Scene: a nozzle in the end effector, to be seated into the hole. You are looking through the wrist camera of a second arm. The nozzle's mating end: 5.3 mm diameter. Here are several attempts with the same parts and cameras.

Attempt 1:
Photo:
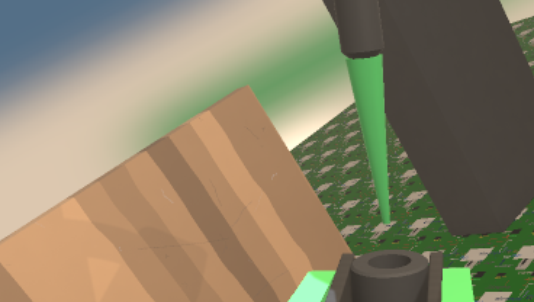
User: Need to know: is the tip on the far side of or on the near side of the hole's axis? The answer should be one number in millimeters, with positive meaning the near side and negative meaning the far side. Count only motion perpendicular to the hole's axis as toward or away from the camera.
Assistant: -2.2
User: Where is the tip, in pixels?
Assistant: [386, 223]
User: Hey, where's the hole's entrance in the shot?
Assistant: [389, 261]

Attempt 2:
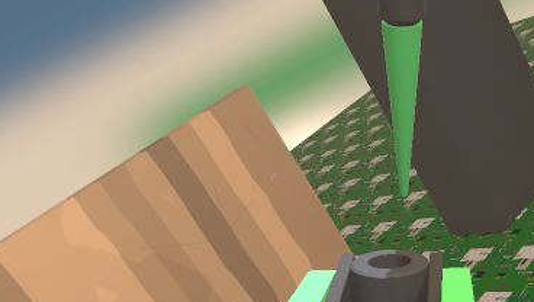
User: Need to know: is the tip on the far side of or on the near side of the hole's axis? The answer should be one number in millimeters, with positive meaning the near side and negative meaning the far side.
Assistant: 2.6
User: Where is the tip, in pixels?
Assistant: [404, 194]
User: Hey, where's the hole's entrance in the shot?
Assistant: [389, 261]

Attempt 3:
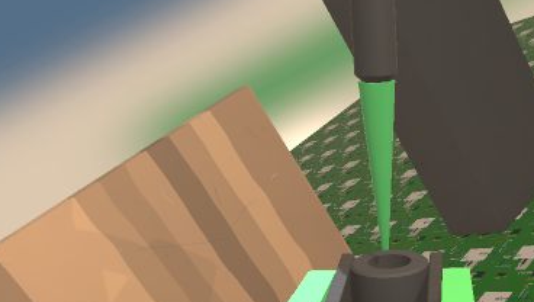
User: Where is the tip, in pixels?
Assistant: [385, 249]
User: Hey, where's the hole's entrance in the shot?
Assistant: [389, 261]

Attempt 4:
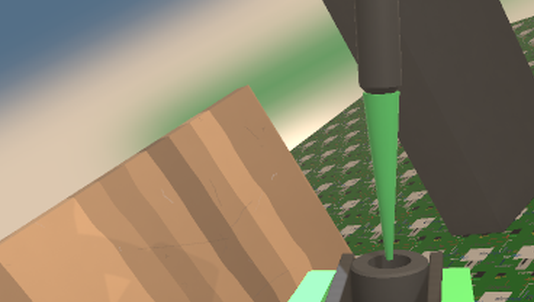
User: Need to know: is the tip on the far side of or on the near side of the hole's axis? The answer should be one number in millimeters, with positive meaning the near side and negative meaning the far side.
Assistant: 0.0
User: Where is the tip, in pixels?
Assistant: [389, 259]
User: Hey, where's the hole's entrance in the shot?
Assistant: [389, 261]

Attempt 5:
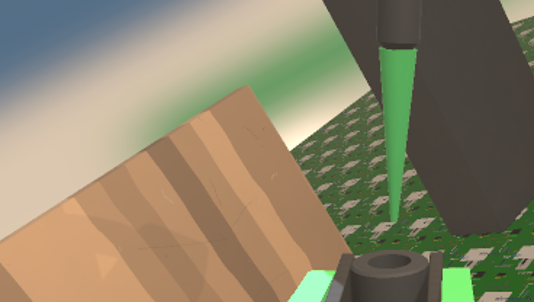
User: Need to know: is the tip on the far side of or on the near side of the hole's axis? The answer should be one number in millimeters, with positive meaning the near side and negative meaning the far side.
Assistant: 0.7
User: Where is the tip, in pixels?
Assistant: [394, 221]
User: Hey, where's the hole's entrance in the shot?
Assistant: [389, 261]

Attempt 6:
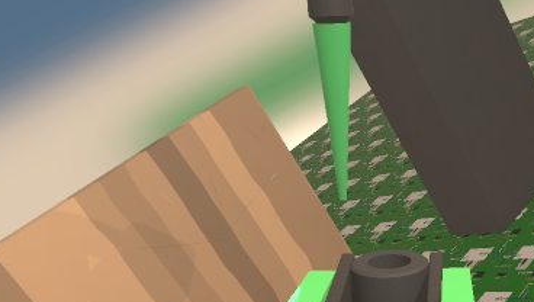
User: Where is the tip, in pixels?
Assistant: [343, 199]
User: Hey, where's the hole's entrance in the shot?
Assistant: [389, 261]

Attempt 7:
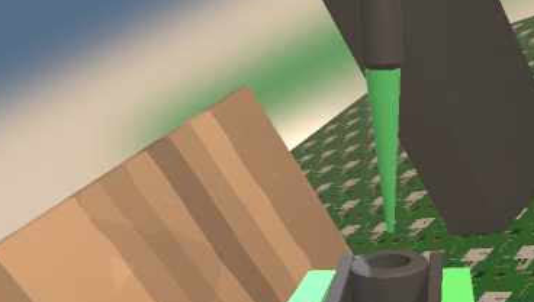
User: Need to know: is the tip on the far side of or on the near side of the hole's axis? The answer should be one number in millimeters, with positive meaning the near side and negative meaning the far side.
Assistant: -5.0
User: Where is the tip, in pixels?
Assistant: [390, 231]
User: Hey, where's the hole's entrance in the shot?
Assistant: [389, 261]

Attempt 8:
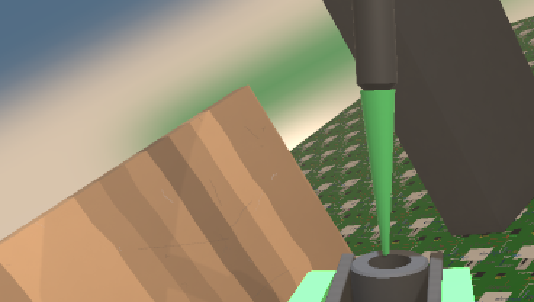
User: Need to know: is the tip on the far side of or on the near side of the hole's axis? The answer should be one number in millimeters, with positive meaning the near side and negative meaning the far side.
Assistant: -3.0
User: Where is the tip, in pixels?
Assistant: [385, 253]
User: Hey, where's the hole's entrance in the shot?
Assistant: [389, 261]
